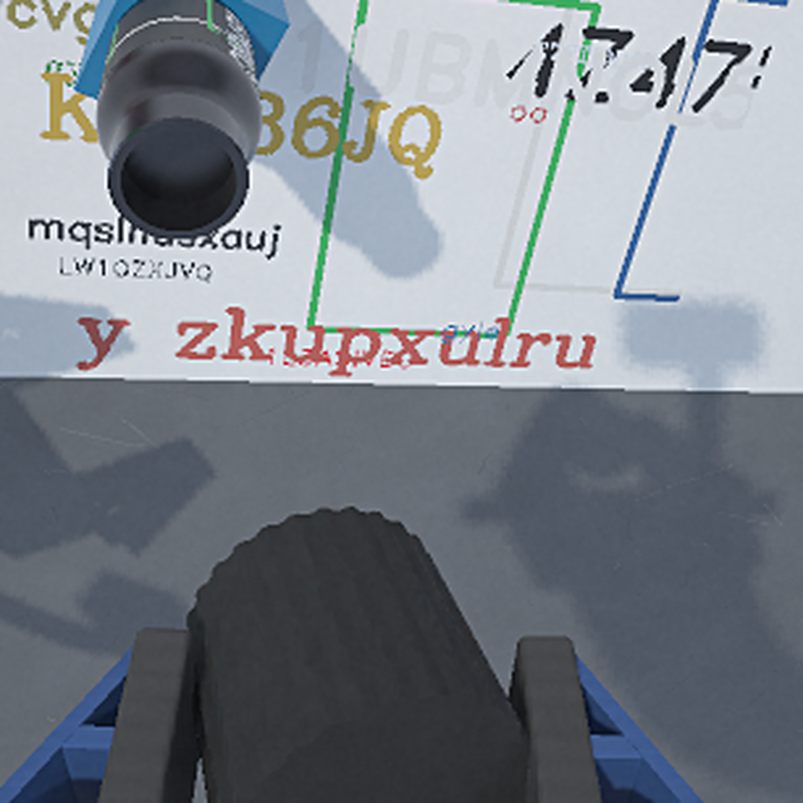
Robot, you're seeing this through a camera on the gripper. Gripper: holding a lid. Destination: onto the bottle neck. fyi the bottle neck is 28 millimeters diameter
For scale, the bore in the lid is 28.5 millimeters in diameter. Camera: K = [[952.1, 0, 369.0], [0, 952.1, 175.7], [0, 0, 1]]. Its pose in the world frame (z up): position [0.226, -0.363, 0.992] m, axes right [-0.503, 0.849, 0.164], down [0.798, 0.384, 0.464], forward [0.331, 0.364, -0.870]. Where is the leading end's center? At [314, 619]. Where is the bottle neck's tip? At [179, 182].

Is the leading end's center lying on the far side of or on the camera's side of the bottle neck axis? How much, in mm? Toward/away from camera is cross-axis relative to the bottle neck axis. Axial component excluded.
Far side, 13 mm
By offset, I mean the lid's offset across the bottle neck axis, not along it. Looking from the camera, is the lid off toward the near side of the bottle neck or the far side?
Far side
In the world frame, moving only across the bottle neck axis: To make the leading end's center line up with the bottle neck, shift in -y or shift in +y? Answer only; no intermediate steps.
-y
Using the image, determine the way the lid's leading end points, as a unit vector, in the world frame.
[0.21, -0.04, -0.98]
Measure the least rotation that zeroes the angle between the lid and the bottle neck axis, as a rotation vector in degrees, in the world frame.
[2, 12, 0]
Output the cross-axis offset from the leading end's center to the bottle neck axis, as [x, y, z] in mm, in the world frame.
[-3.1, -20.7, 0.0]
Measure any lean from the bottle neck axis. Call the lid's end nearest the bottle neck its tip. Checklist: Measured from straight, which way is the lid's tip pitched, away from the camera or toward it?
The tip is pitched 10° away from the camera.
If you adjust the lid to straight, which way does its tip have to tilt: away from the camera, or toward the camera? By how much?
Toward the camera, 10 degrees
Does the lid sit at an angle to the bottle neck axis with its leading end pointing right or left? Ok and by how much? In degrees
Left, 8 degrees
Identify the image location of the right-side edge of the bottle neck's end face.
[246, 178]
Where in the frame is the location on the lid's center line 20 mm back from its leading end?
[362, 757]
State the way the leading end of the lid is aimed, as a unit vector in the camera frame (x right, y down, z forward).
[-0.30, -0.30, 0.91]
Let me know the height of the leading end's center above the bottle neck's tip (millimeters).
93 mm
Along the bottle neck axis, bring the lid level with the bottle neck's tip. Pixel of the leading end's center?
[264, 231]
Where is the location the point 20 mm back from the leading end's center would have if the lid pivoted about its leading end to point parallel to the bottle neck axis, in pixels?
[336, 784]
